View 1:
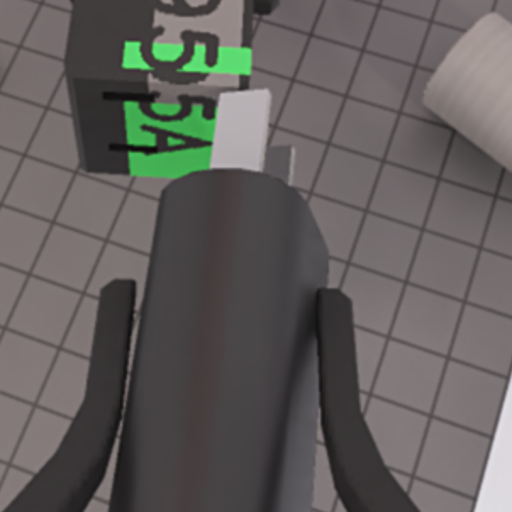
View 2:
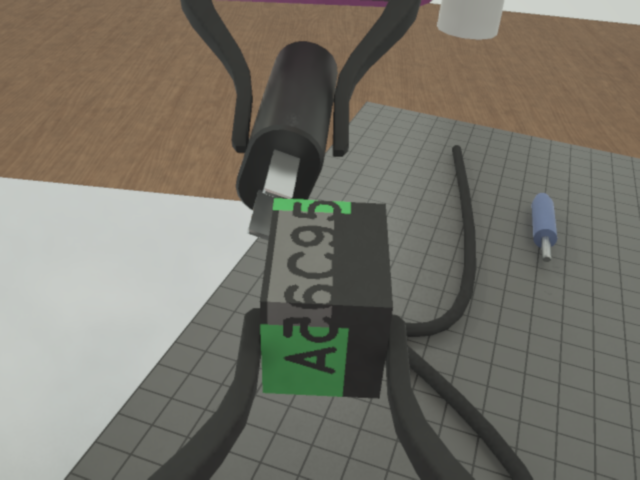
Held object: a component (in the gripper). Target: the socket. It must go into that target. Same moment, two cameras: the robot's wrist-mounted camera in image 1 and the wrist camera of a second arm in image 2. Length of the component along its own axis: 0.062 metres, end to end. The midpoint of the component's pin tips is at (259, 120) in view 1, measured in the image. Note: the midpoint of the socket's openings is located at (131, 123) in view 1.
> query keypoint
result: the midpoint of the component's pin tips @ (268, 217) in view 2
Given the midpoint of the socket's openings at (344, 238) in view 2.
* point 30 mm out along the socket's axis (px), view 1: (108, 329)
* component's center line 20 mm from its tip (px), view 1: (243, 254)
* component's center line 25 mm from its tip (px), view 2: (283, 154)
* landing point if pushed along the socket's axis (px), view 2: (267, 220)
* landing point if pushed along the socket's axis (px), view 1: (259, 113)

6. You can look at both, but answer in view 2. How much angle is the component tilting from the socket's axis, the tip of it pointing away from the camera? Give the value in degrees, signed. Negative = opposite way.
1

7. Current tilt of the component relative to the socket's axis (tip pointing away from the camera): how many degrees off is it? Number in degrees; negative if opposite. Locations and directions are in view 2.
1

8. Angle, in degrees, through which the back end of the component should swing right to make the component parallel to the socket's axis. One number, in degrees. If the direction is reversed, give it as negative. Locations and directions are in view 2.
-3

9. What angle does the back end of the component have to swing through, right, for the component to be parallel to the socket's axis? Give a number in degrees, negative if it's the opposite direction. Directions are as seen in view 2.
-3

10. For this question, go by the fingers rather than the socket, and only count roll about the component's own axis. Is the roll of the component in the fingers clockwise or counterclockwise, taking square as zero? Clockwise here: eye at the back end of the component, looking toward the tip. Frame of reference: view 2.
counterclockwise

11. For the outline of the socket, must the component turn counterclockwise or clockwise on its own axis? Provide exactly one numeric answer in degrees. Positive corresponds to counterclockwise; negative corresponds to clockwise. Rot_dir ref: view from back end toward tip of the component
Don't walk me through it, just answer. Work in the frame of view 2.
-18

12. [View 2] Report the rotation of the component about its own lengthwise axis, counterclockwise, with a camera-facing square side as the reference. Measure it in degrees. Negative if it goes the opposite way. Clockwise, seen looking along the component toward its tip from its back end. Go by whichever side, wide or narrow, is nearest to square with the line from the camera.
7

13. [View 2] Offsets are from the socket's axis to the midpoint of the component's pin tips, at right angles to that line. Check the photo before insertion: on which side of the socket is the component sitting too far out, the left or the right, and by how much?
The left, 17.3 mm

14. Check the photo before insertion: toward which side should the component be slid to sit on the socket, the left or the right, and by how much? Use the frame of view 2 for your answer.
The right, 17.3 mm

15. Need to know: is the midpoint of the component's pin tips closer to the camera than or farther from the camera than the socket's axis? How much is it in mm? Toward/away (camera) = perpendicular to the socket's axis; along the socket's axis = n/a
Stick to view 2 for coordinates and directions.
3.6 mm closer

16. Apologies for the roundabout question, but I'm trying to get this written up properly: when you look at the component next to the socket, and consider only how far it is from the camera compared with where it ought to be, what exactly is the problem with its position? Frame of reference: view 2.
It's too close to the camera
